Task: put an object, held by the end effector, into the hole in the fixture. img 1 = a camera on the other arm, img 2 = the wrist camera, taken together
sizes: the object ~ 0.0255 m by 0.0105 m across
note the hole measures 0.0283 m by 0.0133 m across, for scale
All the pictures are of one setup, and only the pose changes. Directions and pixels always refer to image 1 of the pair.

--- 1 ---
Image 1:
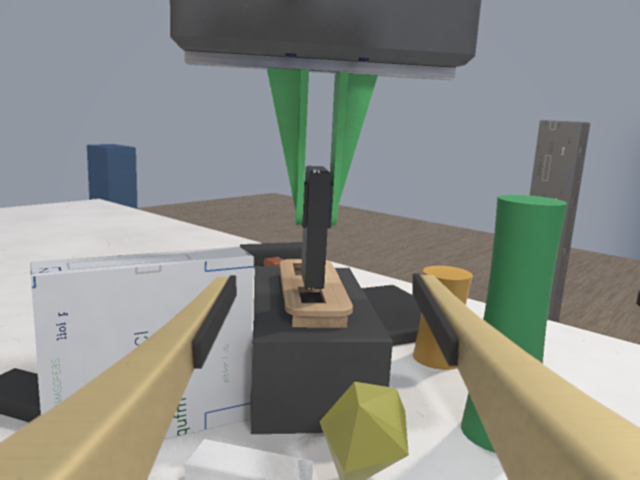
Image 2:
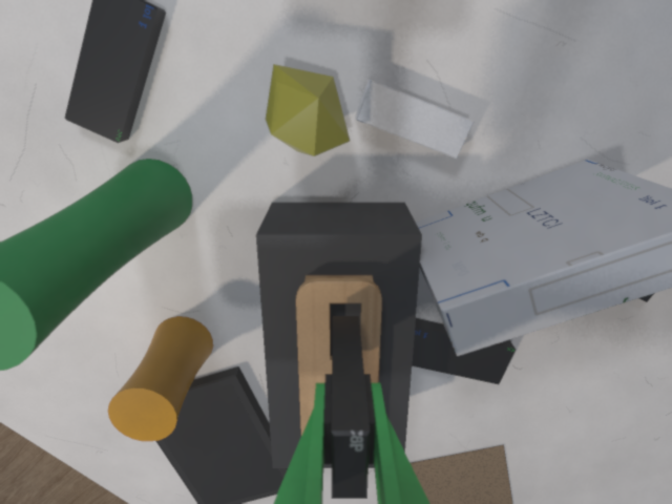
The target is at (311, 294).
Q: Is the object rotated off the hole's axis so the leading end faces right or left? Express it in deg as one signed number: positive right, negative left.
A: 0
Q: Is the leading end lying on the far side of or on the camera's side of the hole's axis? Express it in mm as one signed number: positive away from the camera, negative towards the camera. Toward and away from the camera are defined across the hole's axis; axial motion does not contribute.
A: 0.0
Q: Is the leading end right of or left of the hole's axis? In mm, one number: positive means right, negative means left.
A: 0.0
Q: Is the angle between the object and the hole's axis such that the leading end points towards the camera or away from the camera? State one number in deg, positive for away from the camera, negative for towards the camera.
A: 0
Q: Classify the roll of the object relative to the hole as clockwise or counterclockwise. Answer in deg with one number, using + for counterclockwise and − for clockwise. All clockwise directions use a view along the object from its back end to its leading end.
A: 0

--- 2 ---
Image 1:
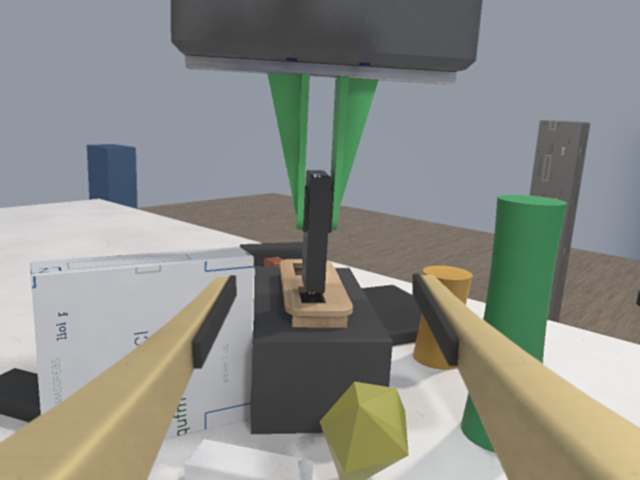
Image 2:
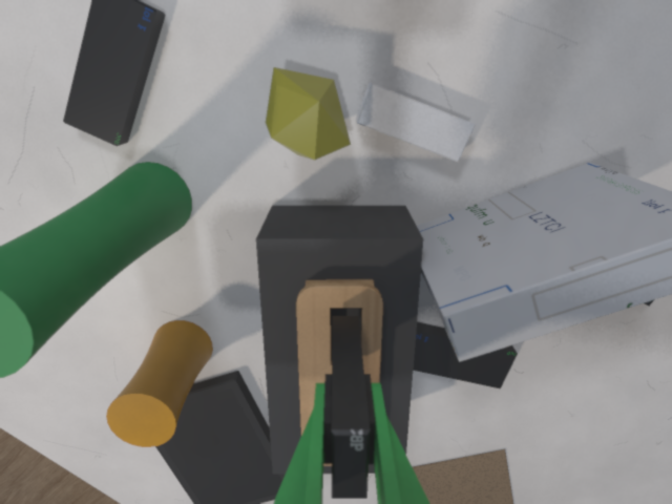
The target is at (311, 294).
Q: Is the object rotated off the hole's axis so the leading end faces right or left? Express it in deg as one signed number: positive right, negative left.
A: 0
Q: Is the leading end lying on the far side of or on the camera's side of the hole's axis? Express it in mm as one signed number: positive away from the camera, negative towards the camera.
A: -0.8
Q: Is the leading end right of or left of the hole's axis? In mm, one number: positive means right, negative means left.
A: 0.4
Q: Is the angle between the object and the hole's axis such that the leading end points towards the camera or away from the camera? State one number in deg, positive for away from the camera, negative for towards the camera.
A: 0
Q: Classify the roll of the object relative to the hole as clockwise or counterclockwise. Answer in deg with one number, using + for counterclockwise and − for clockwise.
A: 0

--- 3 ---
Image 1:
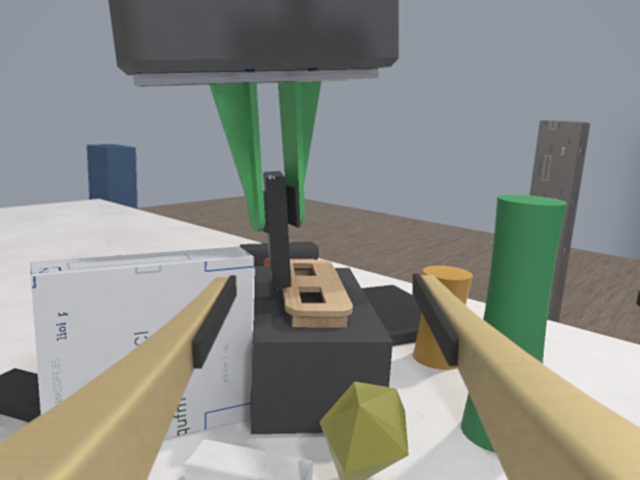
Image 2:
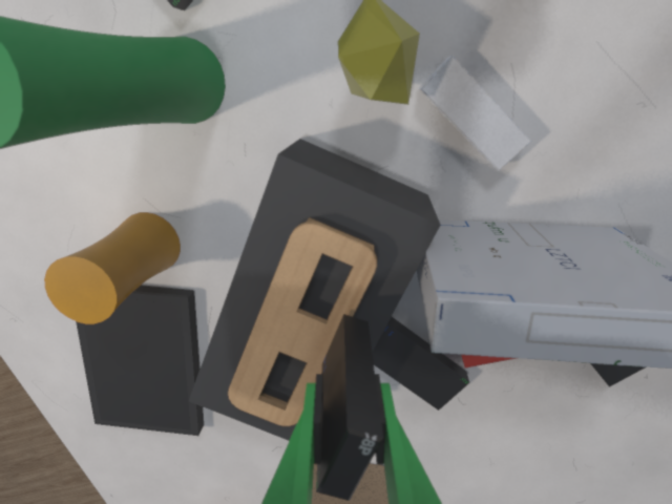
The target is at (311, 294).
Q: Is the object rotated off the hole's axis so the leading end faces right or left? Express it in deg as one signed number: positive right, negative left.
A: 5
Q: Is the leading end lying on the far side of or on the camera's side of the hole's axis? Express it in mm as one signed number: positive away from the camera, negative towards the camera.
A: 16.1
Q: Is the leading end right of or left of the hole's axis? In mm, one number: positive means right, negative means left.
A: -17.7
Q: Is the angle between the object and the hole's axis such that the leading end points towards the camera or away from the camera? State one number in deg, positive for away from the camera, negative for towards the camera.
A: 1
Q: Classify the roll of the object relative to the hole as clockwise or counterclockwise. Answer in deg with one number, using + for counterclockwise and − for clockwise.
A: 2

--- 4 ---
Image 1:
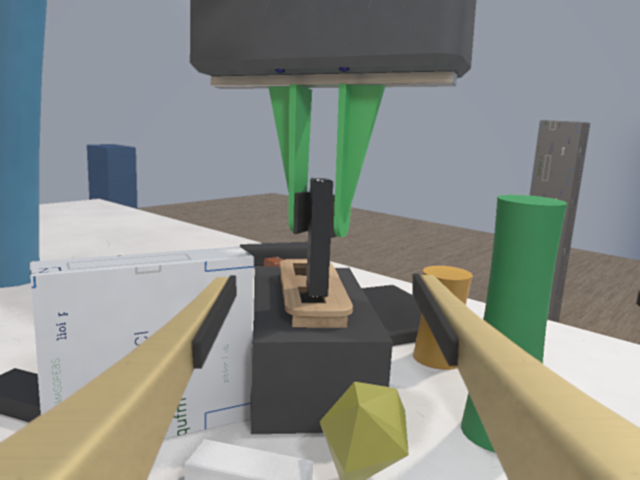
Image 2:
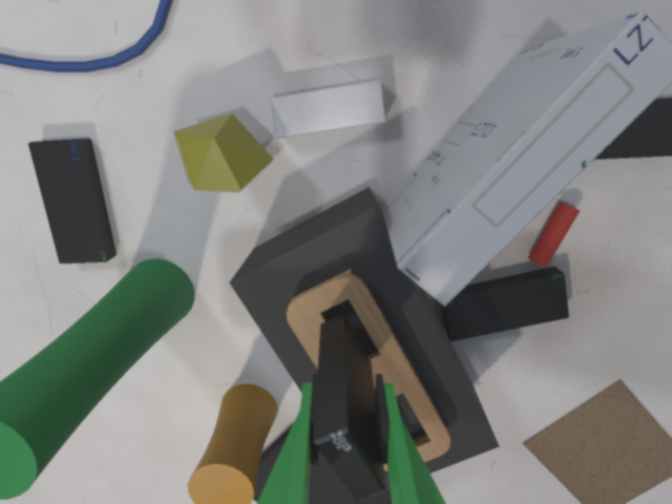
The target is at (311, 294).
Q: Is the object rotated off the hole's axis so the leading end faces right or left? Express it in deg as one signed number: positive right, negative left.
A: 0
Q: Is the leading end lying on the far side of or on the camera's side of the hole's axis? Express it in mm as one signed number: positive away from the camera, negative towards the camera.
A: 2.2
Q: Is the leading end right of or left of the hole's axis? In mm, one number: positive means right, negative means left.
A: 2.8
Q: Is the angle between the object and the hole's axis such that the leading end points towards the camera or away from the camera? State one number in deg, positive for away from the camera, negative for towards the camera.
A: -5
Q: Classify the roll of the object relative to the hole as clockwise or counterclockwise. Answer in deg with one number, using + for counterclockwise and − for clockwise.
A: -2

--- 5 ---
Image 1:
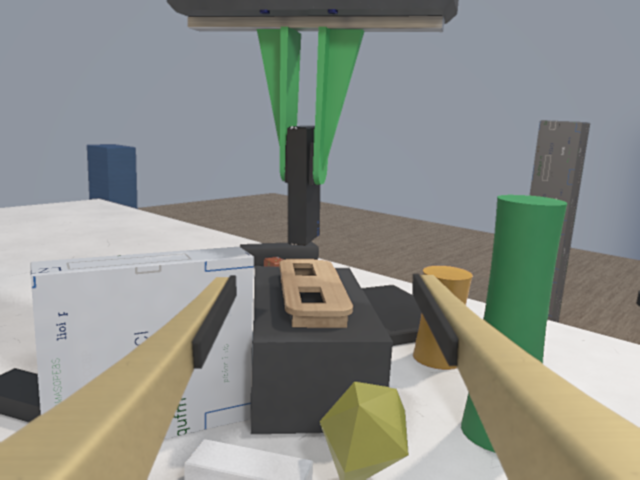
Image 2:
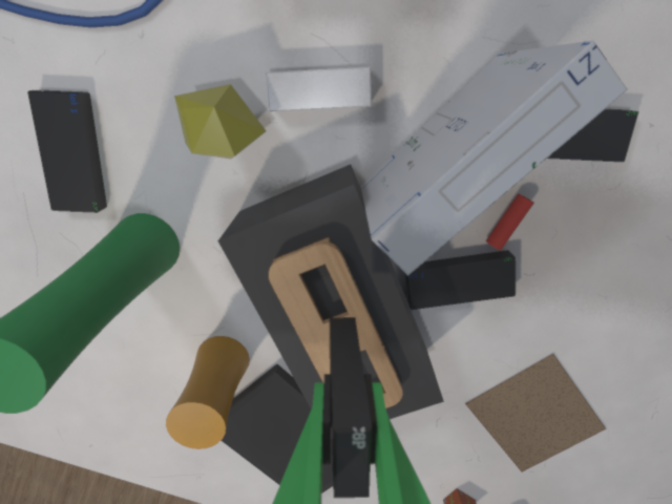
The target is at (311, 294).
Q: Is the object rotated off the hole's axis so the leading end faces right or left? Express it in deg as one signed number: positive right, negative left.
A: 2
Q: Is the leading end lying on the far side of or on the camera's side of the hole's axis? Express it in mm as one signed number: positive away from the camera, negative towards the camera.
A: 10.0
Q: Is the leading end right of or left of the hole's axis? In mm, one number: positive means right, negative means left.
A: -5.3
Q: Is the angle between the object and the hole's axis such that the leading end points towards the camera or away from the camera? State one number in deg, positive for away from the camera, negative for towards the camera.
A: 0
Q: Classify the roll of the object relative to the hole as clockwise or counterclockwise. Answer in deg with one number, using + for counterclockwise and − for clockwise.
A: -23
